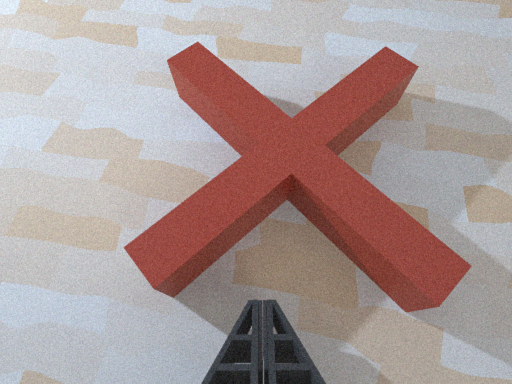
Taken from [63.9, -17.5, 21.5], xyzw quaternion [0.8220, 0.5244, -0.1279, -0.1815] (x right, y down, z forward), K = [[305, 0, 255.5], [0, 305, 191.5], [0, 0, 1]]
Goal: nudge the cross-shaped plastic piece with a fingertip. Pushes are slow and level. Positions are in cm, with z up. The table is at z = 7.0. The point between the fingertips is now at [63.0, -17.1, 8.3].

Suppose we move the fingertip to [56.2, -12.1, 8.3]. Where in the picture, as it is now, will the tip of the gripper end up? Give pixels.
[293, 142]

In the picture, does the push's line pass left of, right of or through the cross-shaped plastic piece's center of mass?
Through it

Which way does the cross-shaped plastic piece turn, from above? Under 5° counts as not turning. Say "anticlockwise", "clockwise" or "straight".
straight

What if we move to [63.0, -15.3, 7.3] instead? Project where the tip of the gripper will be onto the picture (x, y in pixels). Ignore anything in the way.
[299, 293]

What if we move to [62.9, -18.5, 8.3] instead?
[229, 322]

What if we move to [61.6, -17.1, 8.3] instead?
[249, 279]

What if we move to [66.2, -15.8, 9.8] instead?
[342, 383]

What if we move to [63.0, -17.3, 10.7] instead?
[258, 305]

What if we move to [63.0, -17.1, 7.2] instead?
[262, 311]

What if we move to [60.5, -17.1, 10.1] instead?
[235, 244]

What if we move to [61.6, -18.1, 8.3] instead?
[227, 288]
